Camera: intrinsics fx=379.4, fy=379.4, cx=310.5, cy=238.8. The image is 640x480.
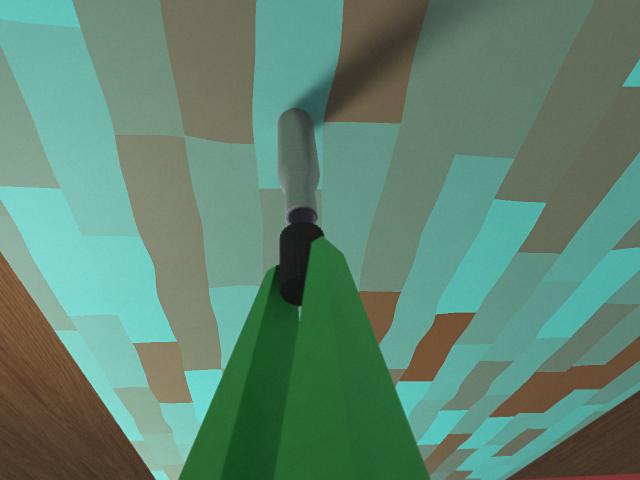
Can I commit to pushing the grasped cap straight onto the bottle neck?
No. Move the grasped cap 3.3 mm toward the camera. Then slide it straight on.

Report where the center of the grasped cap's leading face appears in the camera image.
(302, 238)

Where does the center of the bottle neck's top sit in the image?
(301, 217)

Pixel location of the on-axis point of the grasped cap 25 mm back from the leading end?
(304, 280)

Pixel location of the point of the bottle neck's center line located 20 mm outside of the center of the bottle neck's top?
(303, 247)

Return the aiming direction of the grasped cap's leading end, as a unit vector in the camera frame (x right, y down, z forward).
[-0.06, -0.69, 0.72]

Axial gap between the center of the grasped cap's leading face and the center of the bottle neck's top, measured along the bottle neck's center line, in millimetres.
10.6 mm
